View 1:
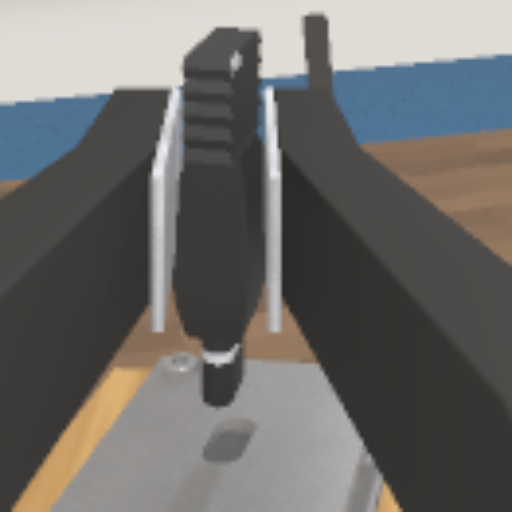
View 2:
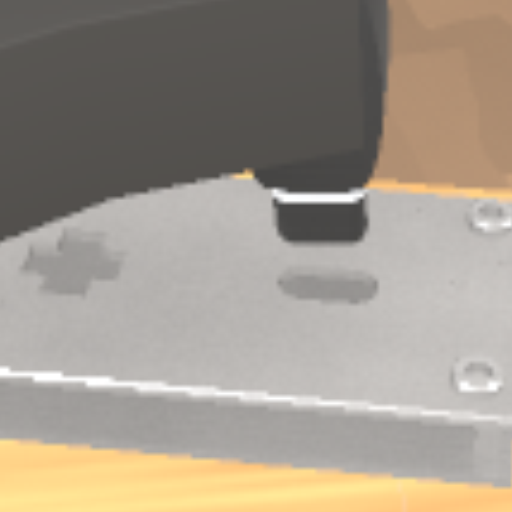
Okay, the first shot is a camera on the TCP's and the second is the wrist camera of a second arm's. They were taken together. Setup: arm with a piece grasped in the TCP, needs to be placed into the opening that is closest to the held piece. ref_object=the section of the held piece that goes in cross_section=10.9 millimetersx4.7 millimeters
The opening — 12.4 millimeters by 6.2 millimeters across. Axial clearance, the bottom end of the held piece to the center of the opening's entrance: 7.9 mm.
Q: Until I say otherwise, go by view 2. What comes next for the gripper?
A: Swing the piece's upper end 3° right and 5° to the far side, pivoting on its lower end. Twist it 2° clockwise, as seen from its upper end. Shift the piece 1 mm right. Then slide it straight in.
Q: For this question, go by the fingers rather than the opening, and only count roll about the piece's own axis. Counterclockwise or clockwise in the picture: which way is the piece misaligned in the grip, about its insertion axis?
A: clockwise
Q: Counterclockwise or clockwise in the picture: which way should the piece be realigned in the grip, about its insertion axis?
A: counterclockwise
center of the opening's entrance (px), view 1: (229, 439)
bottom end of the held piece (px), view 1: (223, 387)
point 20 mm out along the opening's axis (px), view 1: (218, 301)
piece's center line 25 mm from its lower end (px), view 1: (223, 219)
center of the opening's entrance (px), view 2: (328, 284)
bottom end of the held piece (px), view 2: (322, 230)
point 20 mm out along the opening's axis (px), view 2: (328, 142)
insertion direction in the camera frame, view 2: [-0.01, 0.61, 0.79]
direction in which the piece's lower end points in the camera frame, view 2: [0.04, 0.54, 0.84]
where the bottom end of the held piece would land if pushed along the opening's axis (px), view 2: (322, 283)
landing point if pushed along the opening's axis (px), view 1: (227, 442)
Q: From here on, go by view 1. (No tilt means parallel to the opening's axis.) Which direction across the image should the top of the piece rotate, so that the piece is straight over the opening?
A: Left
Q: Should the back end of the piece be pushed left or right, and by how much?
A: Left, 4°
